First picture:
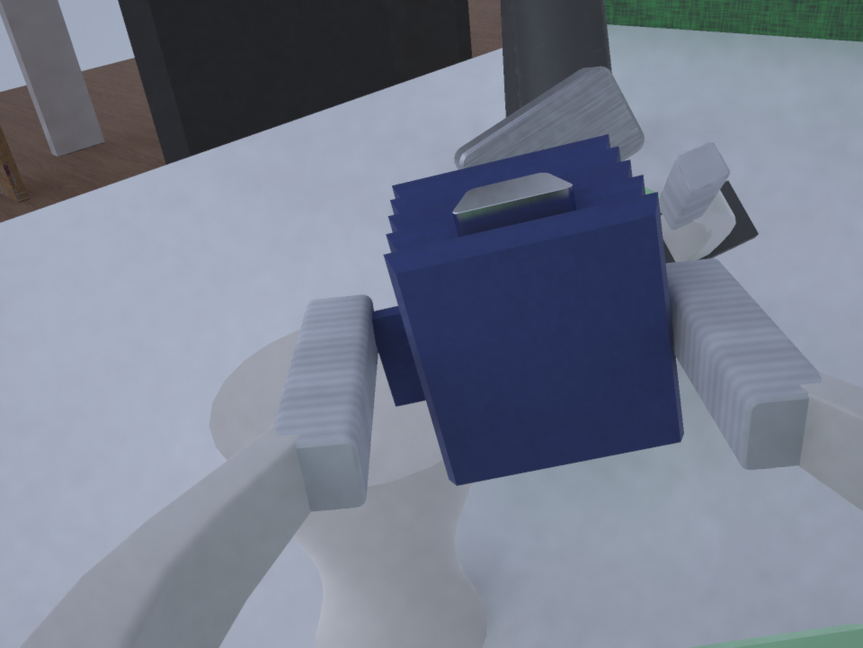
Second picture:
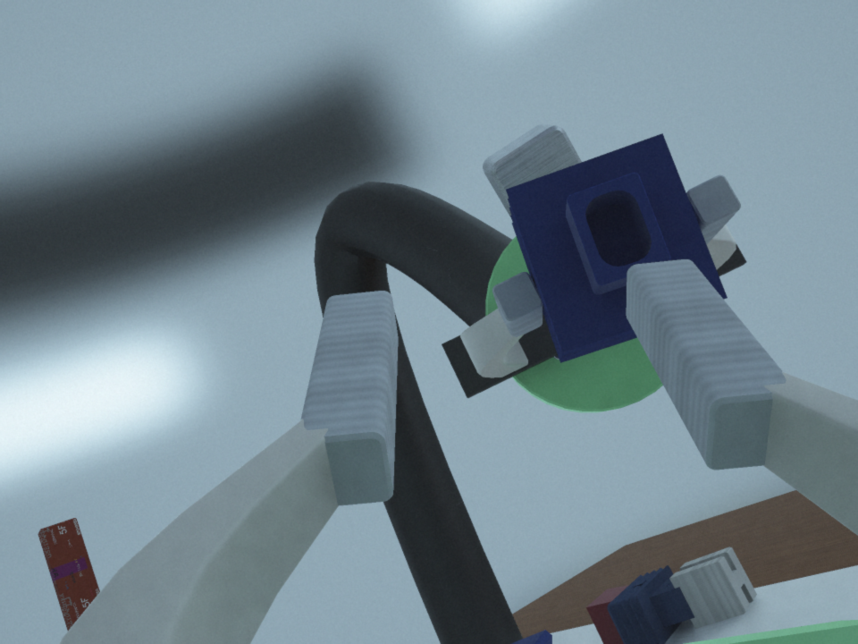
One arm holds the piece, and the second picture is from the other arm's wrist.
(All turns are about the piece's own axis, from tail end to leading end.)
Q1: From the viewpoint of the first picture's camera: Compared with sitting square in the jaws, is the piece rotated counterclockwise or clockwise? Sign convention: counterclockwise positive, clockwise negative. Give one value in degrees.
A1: 8
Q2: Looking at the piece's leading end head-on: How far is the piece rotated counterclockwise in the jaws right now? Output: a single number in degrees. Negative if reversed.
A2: -8
